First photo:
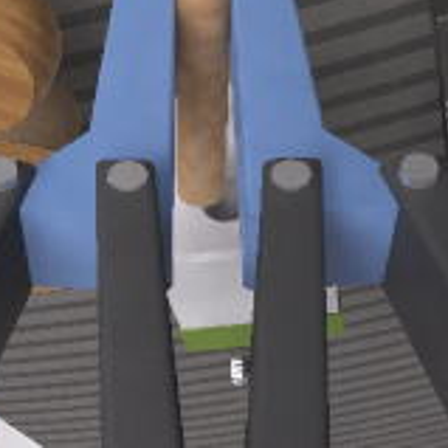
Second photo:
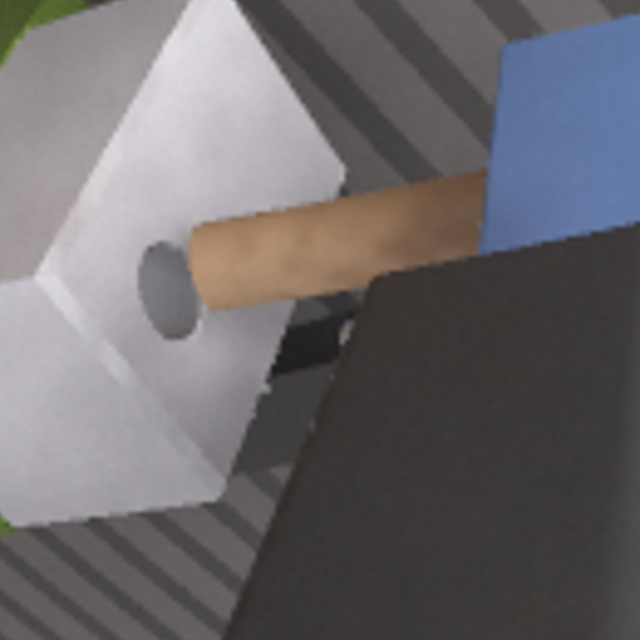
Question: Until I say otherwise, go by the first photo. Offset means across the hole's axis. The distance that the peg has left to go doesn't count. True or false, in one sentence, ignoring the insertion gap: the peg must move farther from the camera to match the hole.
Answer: True, it must move farther from the camera.

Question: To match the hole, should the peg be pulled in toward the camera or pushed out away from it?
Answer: Pushed out

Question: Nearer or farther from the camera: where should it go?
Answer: farther

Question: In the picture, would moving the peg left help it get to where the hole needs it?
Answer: No

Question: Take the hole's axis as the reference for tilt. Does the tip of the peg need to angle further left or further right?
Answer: Further right

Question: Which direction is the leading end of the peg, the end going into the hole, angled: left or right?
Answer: left

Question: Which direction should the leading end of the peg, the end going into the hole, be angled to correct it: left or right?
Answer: right

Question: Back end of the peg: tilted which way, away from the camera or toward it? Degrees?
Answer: Away from the camera, 6°

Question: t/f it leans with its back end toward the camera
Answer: false
